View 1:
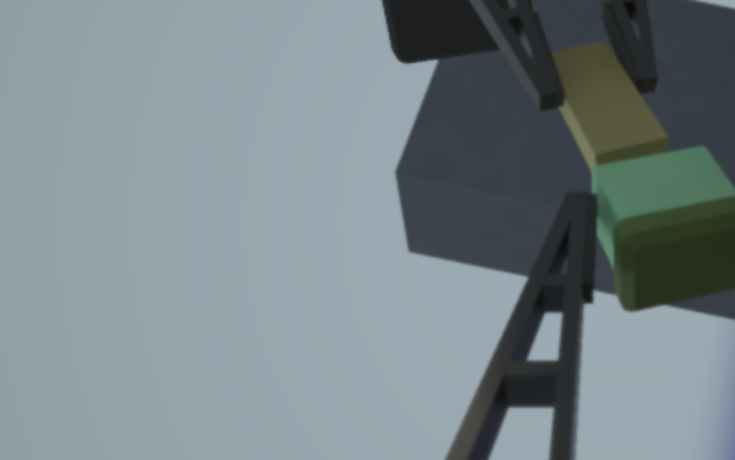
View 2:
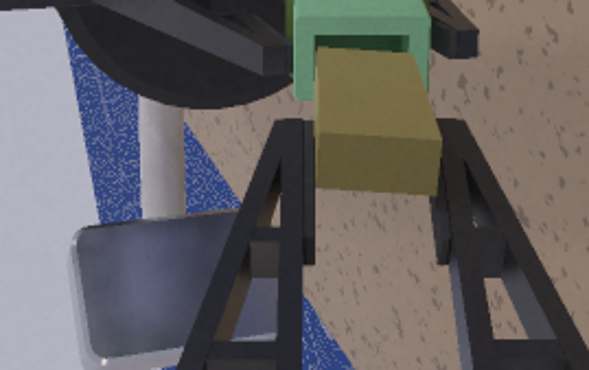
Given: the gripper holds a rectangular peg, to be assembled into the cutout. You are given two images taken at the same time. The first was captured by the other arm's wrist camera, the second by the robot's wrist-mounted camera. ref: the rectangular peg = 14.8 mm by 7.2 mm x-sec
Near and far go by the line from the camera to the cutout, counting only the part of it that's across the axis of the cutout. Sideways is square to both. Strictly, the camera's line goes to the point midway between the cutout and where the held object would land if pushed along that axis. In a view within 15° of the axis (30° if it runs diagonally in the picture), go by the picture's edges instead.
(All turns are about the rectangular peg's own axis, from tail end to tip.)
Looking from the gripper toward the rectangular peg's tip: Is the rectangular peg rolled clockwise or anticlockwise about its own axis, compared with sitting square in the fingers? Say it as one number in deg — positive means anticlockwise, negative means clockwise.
-4.0
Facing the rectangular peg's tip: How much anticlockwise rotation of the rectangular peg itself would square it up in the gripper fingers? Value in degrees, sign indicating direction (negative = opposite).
-4.0
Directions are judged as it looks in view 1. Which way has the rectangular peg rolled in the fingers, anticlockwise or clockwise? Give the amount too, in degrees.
4.0 degrees anticlockwise
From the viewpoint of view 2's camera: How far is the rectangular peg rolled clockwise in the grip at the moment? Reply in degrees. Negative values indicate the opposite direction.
+4.0
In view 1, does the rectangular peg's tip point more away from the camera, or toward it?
Toward
